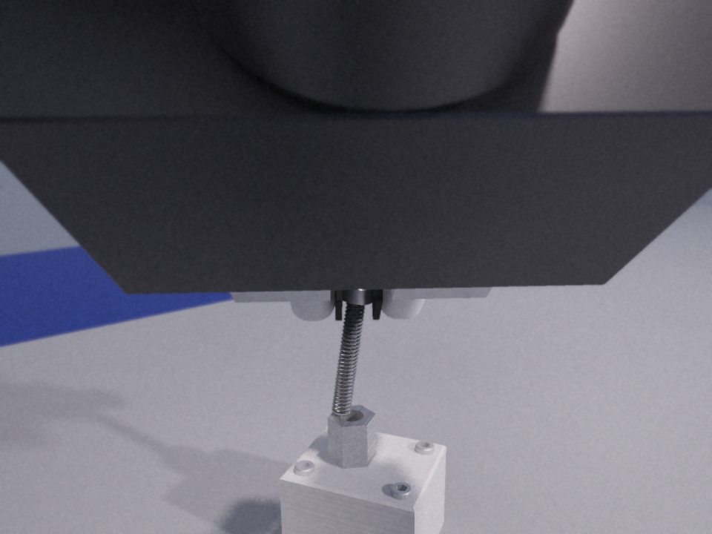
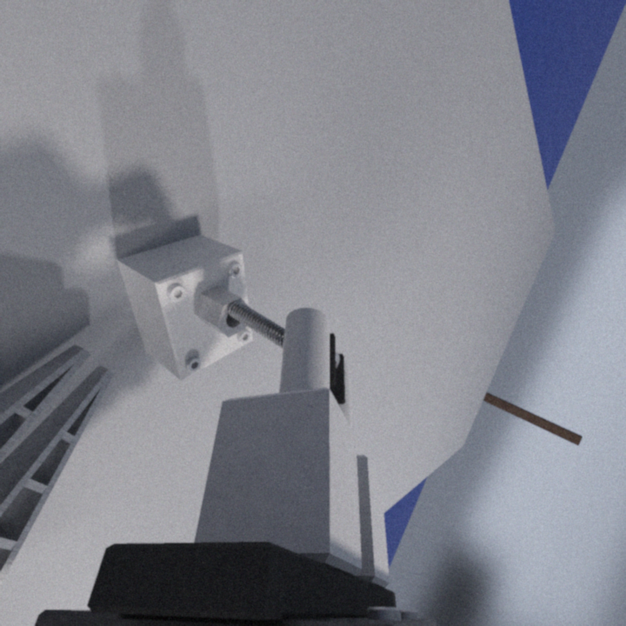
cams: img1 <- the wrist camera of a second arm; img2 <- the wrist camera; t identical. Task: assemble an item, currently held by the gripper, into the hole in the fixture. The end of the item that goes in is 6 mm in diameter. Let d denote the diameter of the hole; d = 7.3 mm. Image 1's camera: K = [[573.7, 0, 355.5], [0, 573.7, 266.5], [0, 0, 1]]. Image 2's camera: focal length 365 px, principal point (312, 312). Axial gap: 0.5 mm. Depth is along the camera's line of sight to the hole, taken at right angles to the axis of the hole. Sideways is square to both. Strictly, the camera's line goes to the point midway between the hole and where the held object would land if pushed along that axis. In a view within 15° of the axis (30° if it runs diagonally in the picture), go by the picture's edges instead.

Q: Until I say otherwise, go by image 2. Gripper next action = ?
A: Tilt the item's rear end 2 degrees toward the top of the picture and 8 degrees nearer to the camera, pivoting on its leading end. Move the item 3 mm toward the bottom of the picture and 3 mm further from the camera. Then slide it straight in.
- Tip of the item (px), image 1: (340, 411)
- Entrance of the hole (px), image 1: (351, 415)
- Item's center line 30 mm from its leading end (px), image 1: (353, 319)
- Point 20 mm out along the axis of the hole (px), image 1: (351, 354)
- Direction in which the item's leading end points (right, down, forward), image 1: [-0.13, 0.97, 0.22]
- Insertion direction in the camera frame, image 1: [0.01, 0.97, 0.23]
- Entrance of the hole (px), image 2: (234, 317)
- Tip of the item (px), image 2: (235, 308)
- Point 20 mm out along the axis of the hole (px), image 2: (273, 339)
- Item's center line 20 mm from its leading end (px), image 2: (277, 334)
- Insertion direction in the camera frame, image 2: [-0.74, -0.34, 0.58]
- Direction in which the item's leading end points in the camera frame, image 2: [-0.78, -0.42, 0.46]
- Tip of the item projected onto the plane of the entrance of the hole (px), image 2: (234, 308)
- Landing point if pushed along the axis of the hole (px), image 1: (341, 412)
